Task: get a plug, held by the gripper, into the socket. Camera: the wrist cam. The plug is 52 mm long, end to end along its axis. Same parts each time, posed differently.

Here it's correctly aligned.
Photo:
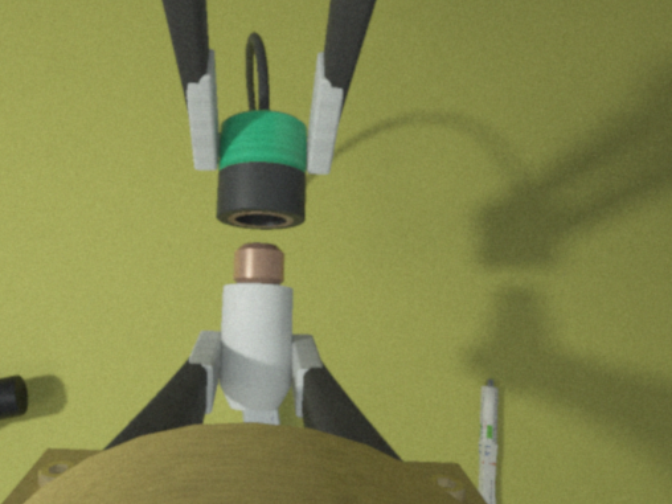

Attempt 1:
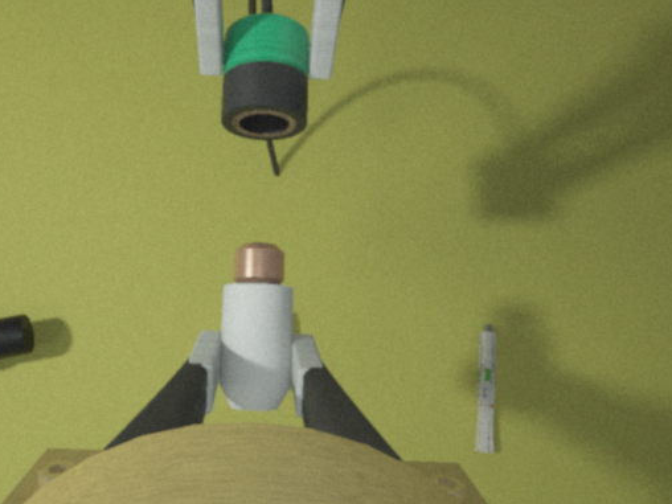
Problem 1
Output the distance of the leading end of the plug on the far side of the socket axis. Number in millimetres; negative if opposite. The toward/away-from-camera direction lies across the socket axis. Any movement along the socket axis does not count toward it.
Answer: -0.1

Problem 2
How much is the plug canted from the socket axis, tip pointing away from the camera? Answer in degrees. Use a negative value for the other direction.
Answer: 0

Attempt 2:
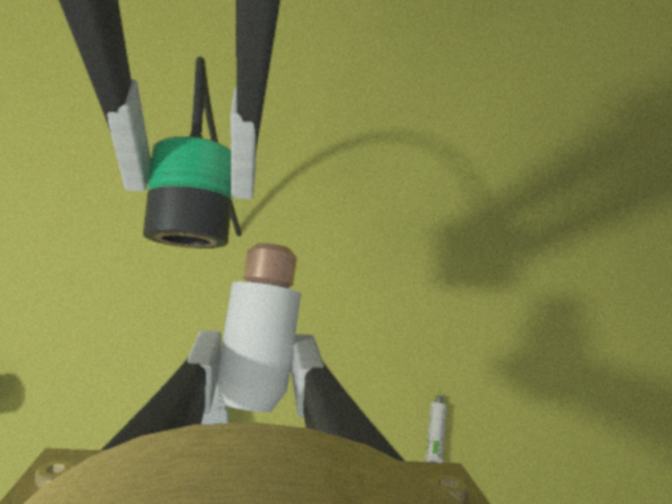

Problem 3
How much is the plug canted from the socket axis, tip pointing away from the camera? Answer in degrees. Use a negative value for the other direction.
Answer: 0

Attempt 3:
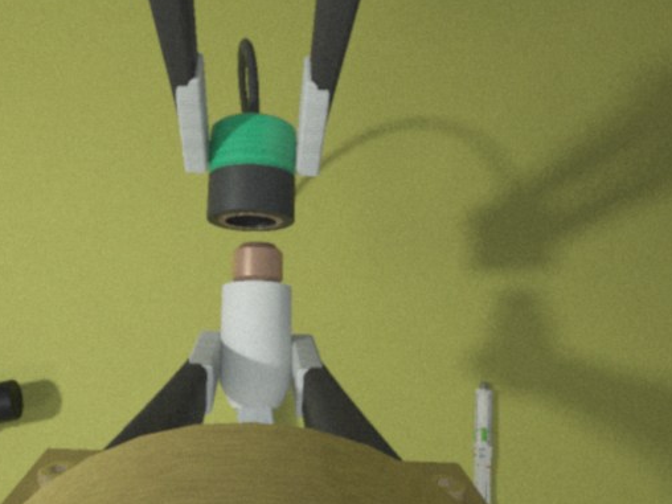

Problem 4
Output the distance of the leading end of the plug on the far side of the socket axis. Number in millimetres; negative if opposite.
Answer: -0.4

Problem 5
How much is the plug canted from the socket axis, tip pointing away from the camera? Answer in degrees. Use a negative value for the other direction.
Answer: 2
